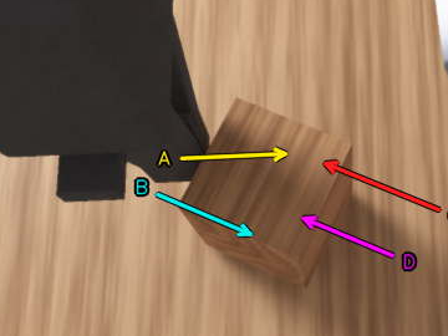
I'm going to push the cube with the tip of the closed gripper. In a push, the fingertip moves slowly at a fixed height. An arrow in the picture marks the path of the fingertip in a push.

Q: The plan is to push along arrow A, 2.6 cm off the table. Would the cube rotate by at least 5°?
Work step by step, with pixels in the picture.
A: The push goes from (181, 158) to (285, 153).
In the picture, it goes mostly right.
The center of mass is at (273, 198).
The push's line passes above the center of mass.
Pushing right, above the center of mass, turns it clockwise.
Answer: Yes.
